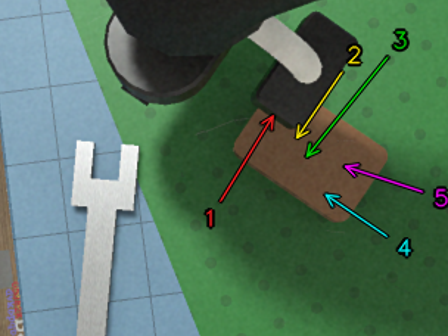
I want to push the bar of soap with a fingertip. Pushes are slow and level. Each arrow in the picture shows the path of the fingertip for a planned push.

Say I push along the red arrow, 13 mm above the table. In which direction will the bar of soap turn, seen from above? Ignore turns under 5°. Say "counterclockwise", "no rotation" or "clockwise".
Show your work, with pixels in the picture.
The push goes from (220, 201) to (272, 116).
In the picture, it goes mostly up.
The center of mass is at (309, 152).
The push's line passes left of the center of mass.
Pushing up, left of the center of mass, turns it clockwise.
Answer: clockwise
